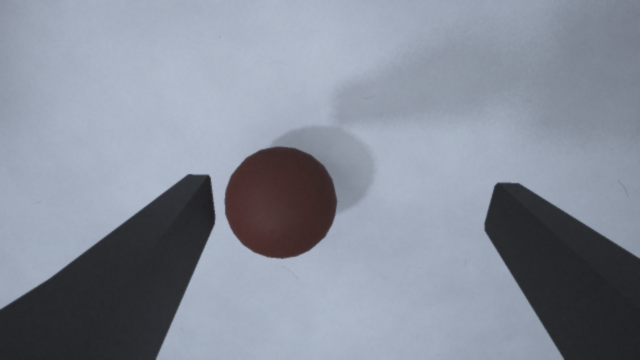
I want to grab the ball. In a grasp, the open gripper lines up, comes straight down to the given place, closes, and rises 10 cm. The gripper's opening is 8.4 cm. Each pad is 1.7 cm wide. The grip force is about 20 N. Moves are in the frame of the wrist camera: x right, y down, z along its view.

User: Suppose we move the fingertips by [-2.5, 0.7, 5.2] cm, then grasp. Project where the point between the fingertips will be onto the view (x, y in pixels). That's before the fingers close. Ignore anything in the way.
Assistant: [286, 209]

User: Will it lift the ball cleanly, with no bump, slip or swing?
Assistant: Yes
